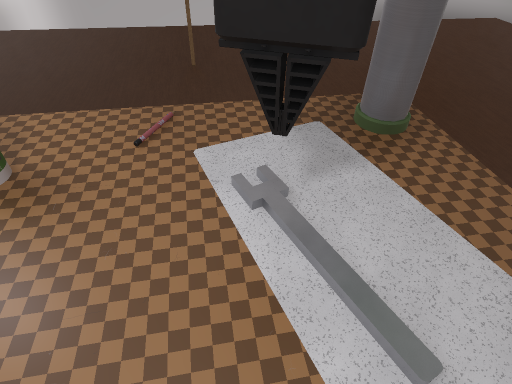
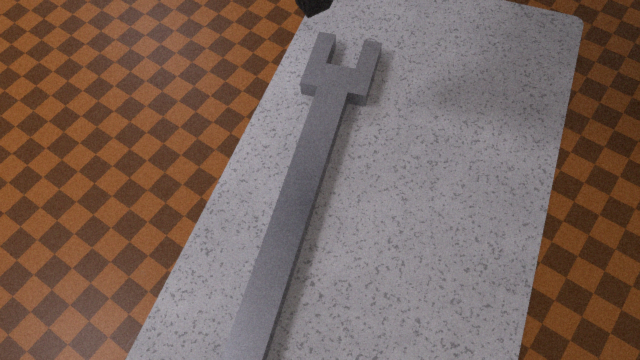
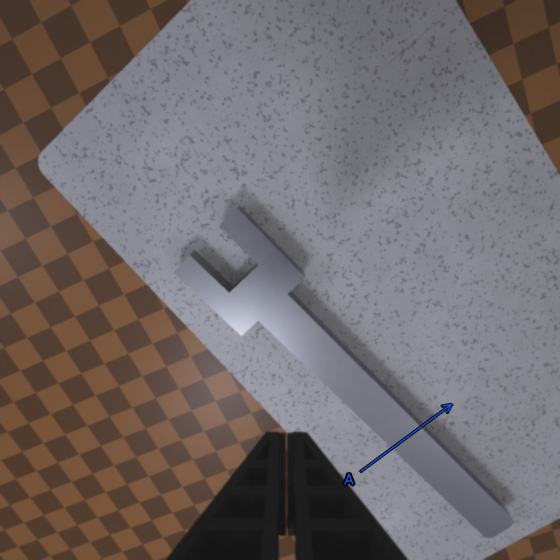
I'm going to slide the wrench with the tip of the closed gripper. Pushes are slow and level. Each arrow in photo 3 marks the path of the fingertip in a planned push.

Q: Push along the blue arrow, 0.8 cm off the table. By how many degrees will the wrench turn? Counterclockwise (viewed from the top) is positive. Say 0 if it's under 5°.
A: 23
